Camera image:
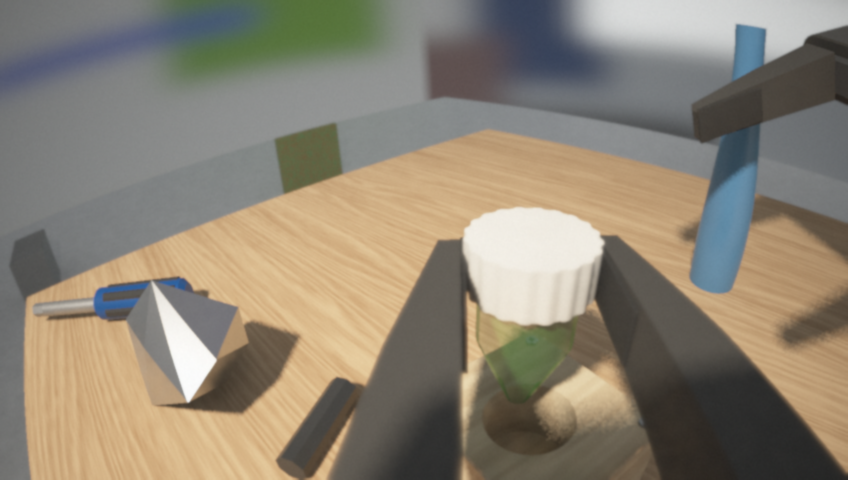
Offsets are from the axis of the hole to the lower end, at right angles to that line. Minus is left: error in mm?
-4.5 mm
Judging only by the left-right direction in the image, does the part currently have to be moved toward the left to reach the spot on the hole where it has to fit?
No
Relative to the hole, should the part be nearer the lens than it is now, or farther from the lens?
Nearer
